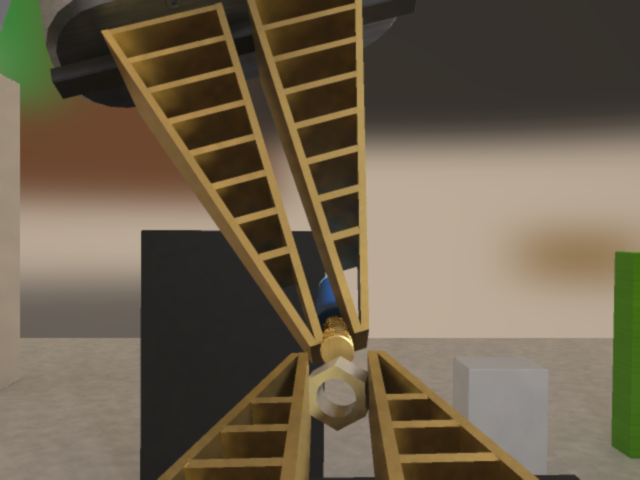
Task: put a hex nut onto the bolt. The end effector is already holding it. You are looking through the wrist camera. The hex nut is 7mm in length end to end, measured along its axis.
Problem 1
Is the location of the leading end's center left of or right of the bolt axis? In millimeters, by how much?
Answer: right, 1.0 mm
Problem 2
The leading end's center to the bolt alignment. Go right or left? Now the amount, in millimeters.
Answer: left, 1.0 mm
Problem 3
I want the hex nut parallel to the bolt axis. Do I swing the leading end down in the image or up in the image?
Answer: down
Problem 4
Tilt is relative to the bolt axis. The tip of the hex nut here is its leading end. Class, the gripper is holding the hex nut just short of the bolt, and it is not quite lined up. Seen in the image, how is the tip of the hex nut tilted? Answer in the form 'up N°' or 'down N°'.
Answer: up 5°
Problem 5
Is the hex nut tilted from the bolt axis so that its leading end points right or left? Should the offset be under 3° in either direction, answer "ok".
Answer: right
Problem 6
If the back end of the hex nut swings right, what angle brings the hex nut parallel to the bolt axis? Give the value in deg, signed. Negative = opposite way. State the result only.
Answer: 12
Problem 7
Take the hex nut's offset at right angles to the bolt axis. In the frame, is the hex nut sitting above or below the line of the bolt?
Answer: Below
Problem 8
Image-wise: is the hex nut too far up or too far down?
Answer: Too far down
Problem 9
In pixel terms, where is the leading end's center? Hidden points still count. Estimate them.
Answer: [341, 387]
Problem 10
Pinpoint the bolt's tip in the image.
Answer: [337, 352]
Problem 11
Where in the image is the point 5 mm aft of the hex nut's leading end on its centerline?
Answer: [337, 395]
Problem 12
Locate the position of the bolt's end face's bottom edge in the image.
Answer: [337, 368]
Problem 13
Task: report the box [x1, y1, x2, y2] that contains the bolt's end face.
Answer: [320, 335, 353, 368]
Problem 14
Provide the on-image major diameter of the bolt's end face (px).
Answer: 34 px
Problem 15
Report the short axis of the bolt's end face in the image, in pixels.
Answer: 33 px
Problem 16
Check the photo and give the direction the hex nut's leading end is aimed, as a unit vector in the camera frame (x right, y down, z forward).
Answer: [0.22, -0.13, 0.97]
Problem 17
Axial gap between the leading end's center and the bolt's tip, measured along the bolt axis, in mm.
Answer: Unclear from nearly end-on: probably 0 to 6 mm. A side view would settle it.
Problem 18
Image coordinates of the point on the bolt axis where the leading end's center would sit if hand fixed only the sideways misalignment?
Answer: [337, 353]
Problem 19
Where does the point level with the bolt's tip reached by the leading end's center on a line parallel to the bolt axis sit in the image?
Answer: [341, 385]
